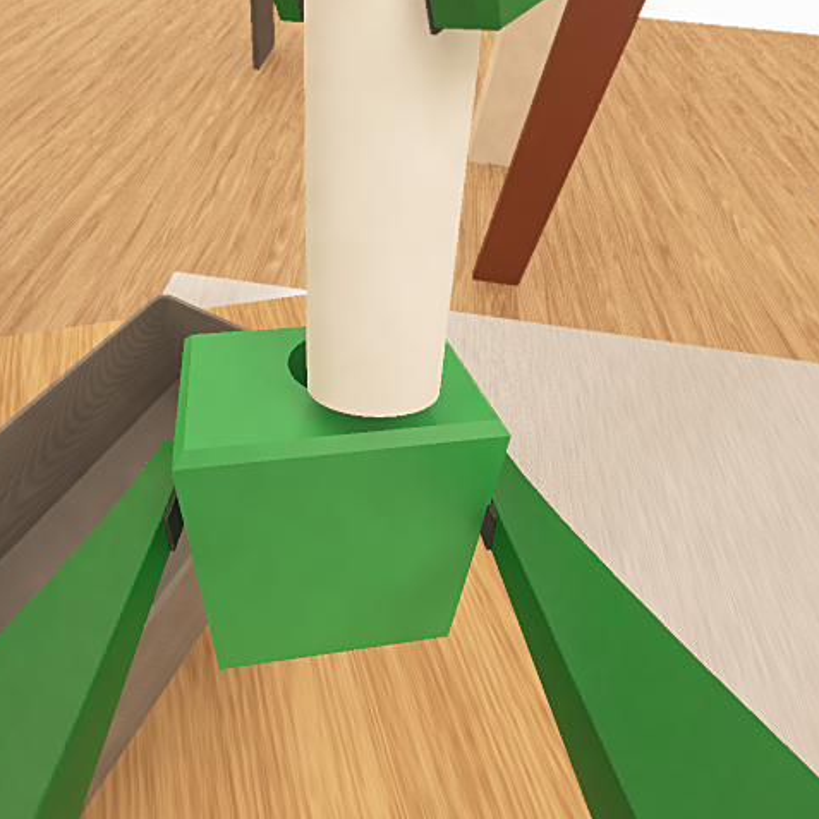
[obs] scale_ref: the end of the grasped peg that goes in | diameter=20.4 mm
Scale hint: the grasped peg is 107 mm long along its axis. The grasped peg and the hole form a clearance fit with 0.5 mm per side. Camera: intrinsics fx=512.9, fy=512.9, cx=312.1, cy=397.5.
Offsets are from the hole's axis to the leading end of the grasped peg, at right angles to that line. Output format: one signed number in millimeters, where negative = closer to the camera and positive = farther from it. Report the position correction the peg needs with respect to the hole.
11.9
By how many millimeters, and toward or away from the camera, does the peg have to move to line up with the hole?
11.9 mm away from the camera.
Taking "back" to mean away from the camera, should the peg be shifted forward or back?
back
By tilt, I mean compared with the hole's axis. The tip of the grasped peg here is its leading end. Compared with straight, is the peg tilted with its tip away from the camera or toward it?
It's tilted with its tip toward the camera.
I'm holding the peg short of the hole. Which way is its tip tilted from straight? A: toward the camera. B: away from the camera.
A
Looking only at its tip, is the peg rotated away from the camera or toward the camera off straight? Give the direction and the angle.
Toward the camera, 11.4°
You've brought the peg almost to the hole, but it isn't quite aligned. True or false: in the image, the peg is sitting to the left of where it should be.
False
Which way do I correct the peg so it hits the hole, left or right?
left
